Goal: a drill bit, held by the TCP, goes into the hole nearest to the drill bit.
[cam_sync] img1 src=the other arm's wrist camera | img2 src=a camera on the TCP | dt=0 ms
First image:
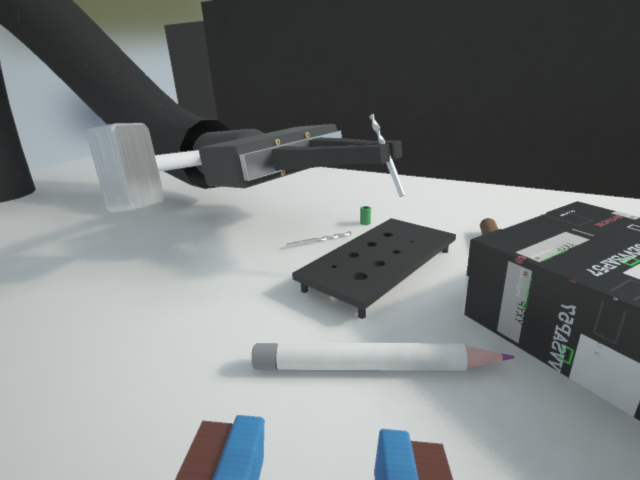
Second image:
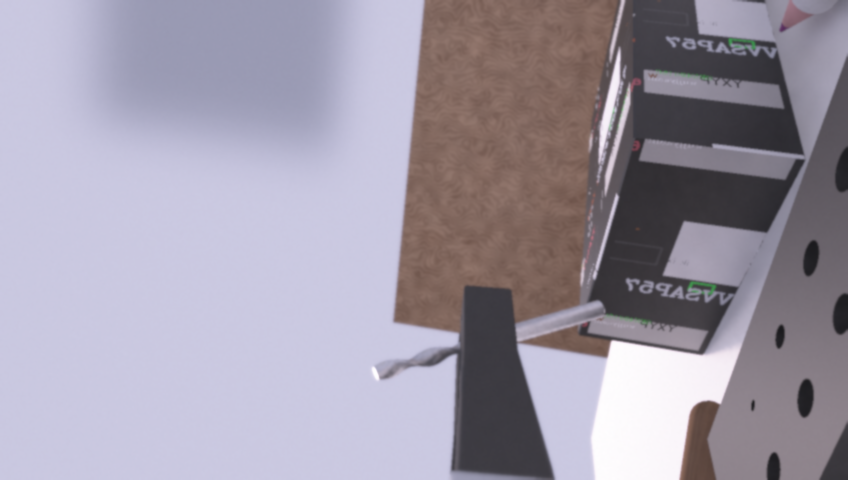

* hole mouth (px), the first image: (396, 252)
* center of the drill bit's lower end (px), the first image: (402, 196)
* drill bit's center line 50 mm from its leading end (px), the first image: (376, 129)
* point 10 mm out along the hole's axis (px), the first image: (396, 239)
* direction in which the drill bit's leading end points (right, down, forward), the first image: [0.35, 0.94, -0.05]
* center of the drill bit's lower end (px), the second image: (601, 308)
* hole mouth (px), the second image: (780, 336)
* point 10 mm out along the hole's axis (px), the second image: (737, 329)
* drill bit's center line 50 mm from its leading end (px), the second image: (417, 361)
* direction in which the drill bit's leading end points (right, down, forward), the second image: [0.93, -0.22, 0.28]
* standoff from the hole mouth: 42.7 mm
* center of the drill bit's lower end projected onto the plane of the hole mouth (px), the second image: (775, 336)
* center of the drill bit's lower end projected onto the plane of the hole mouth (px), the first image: (400, 252)

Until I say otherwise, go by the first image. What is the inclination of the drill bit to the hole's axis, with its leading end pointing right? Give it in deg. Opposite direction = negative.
23

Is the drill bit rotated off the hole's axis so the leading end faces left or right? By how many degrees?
right, 23 deg

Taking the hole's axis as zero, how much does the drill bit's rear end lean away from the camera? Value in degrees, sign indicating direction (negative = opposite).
23

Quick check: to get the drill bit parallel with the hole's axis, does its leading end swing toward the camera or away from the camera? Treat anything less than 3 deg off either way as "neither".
away

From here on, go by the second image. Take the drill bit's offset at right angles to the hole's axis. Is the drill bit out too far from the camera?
Yes

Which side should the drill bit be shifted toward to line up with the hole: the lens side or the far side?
the lens side
